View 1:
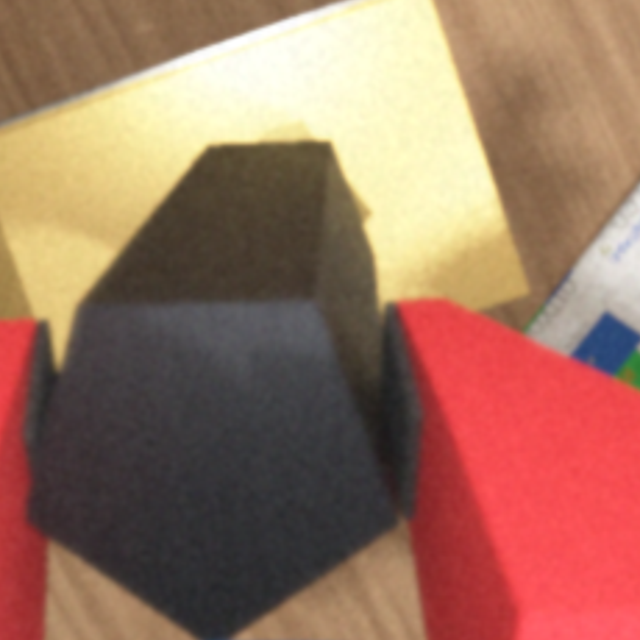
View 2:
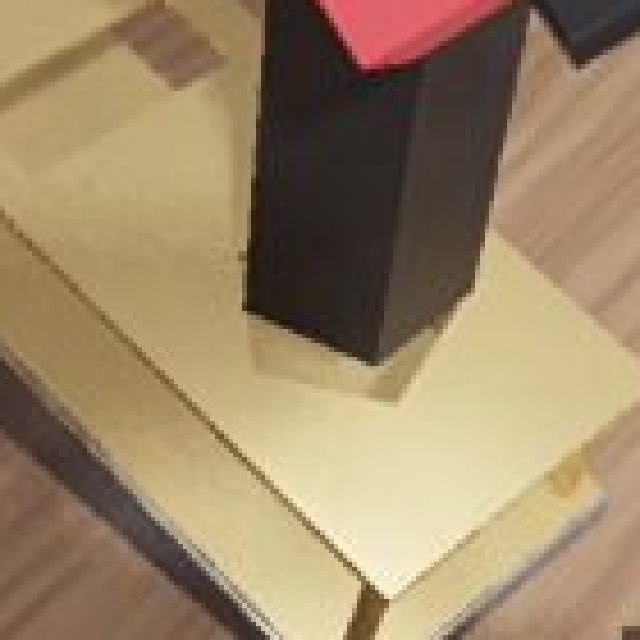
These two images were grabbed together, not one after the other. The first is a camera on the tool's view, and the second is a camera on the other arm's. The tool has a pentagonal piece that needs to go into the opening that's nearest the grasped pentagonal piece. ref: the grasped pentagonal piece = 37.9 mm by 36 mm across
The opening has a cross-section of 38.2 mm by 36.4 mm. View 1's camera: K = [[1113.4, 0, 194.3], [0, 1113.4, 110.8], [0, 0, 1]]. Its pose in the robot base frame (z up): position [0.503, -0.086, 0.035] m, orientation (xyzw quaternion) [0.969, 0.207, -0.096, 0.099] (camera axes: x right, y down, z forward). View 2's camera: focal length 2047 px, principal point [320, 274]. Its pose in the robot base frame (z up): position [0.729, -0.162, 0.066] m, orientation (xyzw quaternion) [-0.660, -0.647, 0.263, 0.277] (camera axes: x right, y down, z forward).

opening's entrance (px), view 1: [271, 214]
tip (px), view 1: [273, 224]
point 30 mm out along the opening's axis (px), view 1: [277, 245]
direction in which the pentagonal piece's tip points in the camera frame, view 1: [0.14, -0.12, 0.98]
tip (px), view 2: [352, 272]
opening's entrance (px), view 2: [342, 309]
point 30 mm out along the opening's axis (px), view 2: [373, 198]
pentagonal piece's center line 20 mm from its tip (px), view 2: [363, 188]
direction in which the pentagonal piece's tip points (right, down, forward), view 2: [-0.08, 0.65, 0.75]
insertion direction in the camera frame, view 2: [-0.15, 0.59, 0.79]
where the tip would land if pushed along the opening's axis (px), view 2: [342, 309]
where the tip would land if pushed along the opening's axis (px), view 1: [271, 214]

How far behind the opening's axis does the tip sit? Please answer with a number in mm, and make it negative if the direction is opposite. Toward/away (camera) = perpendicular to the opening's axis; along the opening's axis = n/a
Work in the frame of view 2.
0.0

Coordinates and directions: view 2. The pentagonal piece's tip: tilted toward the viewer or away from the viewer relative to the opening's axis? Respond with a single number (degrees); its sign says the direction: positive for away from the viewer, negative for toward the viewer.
-3

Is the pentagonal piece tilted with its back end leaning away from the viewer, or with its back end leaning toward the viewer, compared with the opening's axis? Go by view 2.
away

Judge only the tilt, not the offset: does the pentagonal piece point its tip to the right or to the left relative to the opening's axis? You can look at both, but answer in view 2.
right

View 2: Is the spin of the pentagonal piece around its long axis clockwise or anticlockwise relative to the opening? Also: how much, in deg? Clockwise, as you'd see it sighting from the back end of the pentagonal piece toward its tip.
clockwise, 16°

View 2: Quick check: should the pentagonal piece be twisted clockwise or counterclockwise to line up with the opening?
counterclockwise

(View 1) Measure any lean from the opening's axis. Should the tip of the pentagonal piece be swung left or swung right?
It should be swung left.

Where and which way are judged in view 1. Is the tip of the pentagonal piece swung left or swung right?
It's swung right.

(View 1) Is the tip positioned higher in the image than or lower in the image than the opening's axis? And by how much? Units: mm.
0.0 mm
